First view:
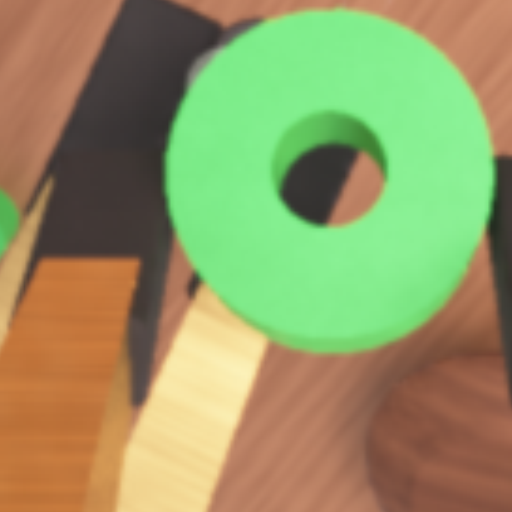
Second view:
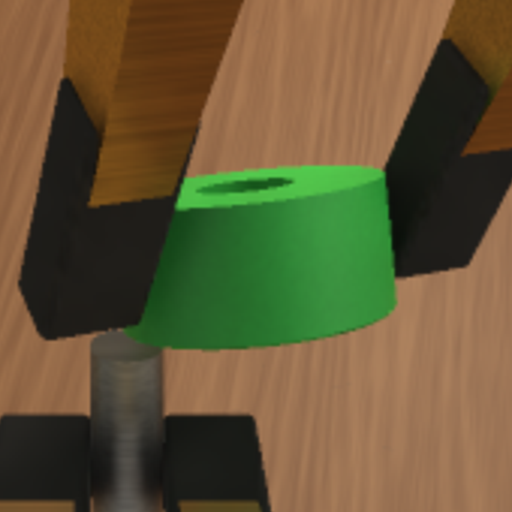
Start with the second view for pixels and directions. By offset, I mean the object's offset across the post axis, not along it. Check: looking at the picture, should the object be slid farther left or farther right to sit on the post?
Farther left
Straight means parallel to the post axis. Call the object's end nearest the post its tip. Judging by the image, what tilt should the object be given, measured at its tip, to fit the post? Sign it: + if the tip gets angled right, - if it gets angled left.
-7°
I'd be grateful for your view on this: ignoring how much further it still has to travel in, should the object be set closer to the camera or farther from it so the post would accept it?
farther
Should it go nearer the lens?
No
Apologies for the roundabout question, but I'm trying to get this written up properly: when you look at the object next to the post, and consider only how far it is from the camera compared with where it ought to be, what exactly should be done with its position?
Move it farther from the camera
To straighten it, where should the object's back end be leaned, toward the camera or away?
It should be leaned toward the camera.
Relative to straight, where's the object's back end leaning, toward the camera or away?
It's leaning away from the camera.
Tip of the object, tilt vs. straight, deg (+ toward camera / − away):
13°
